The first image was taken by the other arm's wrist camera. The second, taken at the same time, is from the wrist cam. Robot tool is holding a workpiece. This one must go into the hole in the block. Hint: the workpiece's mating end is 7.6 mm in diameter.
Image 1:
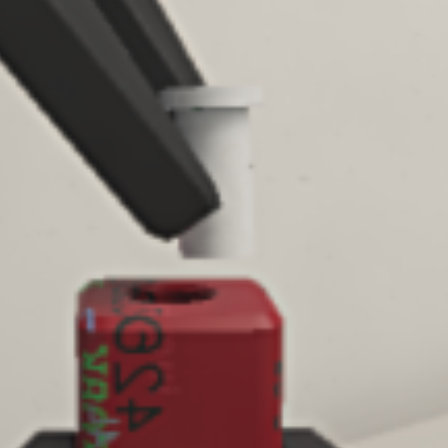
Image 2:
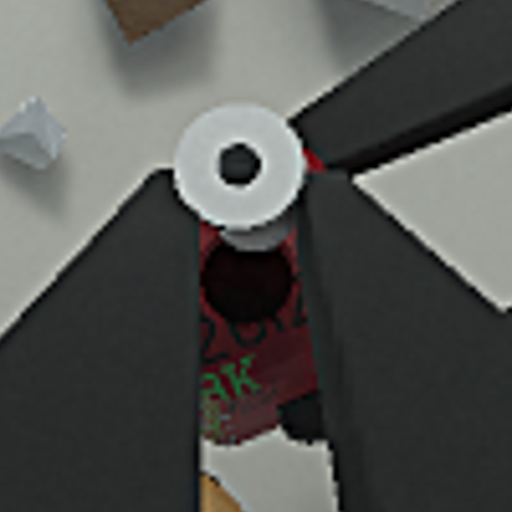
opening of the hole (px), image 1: x=170, y=293
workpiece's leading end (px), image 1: x=217, y=255
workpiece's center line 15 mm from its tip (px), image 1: x=211, y=108
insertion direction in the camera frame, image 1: [0.00, 1.00, 0.02]
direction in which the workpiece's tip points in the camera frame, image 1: [0.04, 1.00, -0.09]
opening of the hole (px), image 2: x=246, y=278
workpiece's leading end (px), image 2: x=255, y=209
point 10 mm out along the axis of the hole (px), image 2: x=246, y=250
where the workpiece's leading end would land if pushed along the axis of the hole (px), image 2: x=255, y=223
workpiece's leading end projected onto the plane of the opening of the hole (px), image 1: x=216, y=298

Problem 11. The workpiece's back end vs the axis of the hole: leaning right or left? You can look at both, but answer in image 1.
left

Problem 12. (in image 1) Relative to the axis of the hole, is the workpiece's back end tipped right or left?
left

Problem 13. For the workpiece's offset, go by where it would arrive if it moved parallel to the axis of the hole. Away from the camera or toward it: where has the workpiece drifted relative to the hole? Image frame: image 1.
Toward it

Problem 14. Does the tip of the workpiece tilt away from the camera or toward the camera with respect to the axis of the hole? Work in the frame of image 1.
toward

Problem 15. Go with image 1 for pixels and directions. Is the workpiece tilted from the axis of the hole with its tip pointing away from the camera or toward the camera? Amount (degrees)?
toward, 6°
